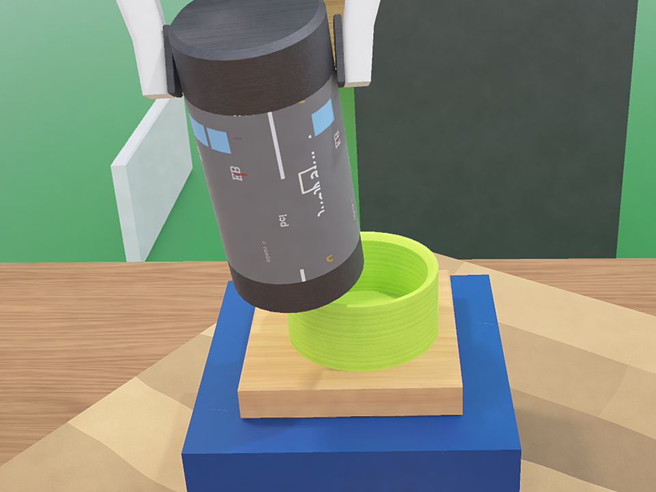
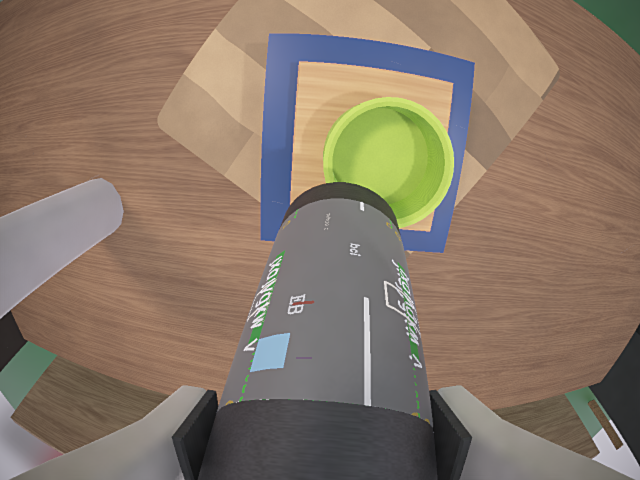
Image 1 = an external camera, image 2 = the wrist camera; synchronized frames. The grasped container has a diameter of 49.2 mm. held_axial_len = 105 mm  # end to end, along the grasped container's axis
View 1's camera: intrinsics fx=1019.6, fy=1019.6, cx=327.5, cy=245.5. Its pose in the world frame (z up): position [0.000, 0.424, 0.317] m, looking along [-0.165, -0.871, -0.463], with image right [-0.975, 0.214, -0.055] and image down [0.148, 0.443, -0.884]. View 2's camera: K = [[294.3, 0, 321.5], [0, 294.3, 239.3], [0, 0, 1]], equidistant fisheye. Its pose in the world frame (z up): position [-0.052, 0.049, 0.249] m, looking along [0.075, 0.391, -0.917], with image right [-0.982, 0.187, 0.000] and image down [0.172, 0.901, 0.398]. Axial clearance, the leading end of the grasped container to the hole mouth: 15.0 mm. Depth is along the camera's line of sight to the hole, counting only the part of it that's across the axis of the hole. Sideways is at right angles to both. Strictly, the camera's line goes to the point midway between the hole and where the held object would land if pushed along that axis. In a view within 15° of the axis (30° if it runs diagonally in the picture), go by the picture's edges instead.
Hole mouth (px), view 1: x=360, y=267
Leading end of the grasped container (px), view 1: x=298, y=270
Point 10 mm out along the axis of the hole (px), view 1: x=359, y=245
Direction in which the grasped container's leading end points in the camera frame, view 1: [0.14, 0.76, 0.63]
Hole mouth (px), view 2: x=391, y=165
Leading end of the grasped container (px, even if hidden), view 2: x=340, y=233
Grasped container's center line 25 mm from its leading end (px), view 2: x=337, y=272
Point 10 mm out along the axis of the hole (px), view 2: x=397, y=169
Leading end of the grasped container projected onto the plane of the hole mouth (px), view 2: x=338, y=221
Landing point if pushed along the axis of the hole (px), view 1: x=301, y=305
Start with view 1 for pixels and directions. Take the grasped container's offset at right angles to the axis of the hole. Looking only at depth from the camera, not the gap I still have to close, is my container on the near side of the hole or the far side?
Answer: It's on the near side.
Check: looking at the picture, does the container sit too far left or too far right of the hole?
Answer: Too far left
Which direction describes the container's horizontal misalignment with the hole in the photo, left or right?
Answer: Left
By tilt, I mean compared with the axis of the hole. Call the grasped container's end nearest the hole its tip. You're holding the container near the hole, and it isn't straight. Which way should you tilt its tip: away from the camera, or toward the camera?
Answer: toward
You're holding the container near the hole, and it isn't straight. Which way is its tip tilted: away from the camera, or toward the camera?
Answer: away
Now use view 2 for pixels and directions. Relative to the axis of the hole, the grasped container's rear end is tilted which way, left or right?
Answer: Left
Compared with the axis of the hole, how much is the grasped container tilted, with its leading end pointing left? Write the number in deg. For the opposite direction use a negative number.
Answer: -10
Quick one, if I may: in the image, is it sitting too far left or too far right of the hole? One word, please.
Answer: left
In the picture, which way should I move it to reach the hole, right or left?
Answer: right
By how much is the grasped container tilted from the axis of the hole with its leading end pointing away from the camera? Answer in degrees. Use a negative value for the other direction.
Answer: -8
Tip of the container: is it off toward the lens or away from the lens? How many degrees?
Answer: Toward the lens, 8°
